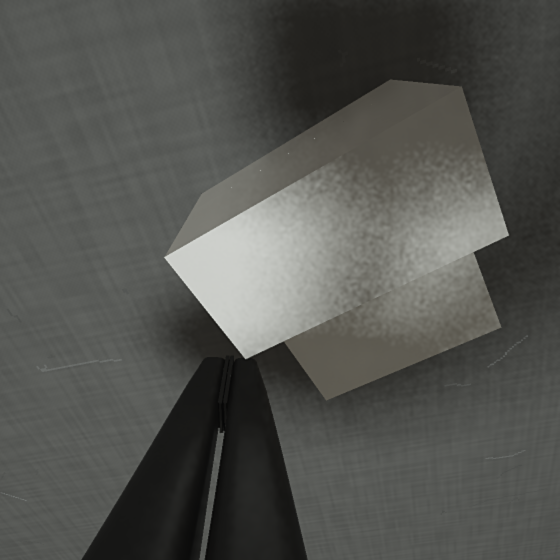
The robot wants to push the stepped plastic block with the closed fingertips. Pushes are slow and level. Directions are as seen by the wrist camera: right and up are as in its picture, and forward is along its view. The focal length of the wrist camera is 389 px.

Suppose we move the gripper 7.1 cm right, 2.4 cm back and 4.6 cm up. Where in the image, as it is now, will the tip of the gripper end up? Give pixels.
(550, 179)

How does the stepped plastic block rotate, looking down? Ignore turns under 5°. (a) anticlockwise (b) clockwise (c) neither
c
